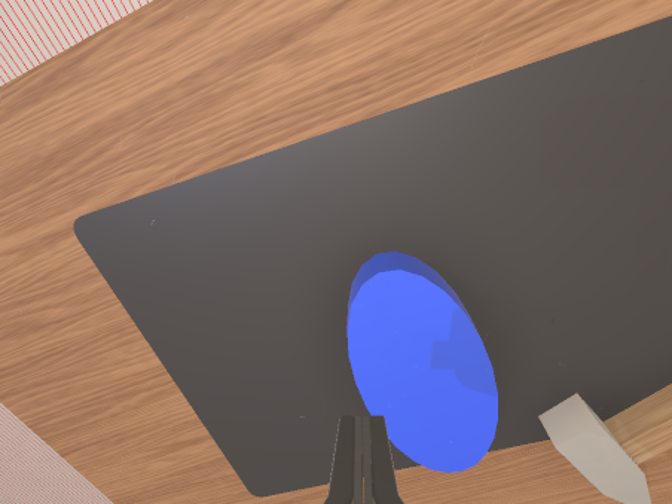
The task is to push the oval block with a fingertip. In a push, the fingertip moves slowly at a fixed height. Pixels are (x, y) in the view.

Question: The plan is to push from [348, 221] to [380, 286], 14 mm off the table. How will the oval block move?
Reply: It slides along with almost no turn.
